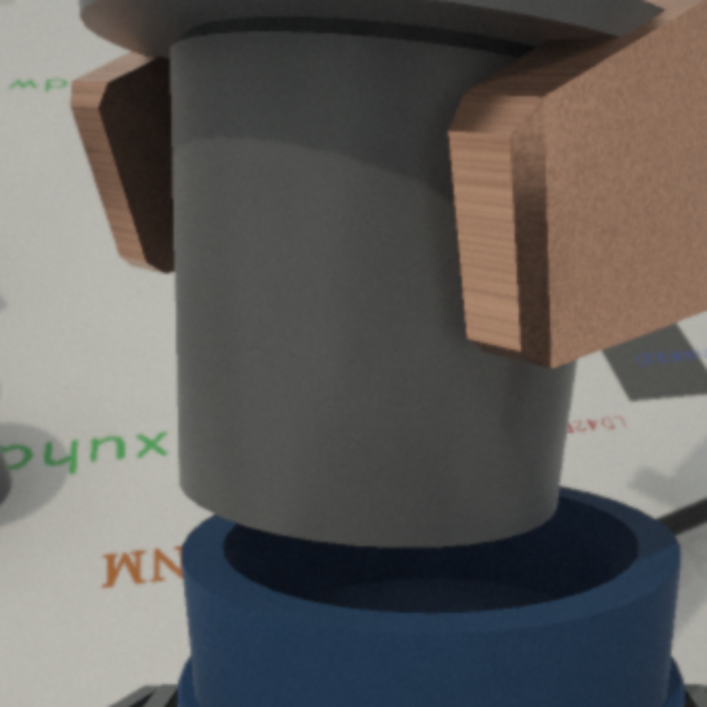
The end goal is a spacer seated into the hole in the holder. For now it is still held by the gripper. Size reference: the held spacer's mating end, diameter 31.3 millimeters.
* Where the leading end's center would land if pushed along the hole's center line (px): (372, 542)
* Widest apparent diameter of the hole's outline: 415 px
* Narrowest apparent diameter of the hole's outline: 131 px
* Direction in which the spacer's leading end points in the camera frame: [-0.09, 0.93, 0.36]
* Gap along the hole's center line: 5.4 mm
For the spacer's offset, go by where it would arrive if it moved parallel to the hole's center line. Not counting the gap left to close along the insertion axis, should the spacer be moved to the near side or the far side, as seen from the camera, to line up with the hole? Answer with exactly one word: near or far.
far
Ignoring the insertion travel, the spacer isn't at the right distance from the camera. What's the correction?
Move it farther from the camera.
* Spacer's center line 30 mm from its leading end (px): (396, 79)
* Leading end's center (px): (371, 482)
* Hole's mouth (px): (431, 533)
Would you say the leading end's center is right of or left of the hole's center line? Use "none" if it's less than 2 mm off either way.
Left
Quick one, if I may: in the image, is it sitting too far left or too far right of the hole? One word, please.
left
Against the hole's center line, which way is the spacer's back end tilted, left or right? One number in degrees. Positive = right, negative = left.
5
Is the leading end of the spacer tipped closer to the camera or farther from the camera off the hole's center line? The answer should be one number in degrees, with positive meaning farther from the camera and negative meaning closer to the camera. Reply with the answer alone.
1
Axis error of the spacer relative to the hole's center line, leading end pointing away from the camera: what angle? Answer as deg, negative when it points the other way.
1
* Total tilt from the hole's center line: 5 degrees
